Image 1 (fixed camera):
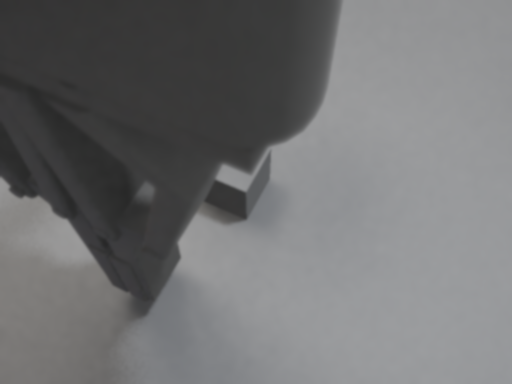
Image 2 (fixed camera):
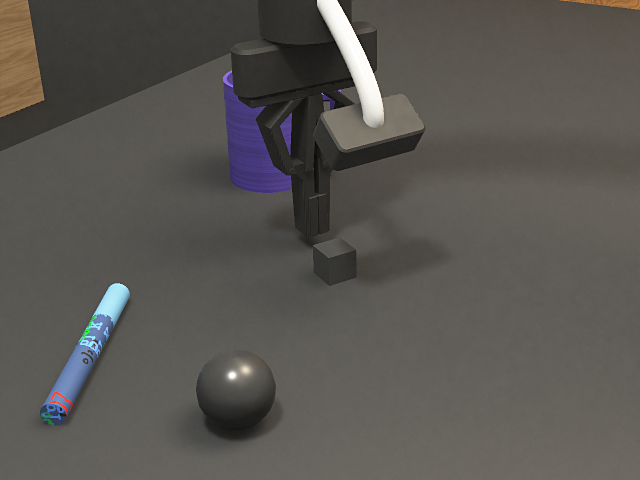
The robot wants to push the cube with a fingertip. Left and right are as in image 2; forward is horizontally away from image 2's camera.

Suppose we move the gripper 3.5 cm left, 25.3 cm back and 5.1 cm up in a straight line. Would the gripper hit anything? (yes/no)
yes
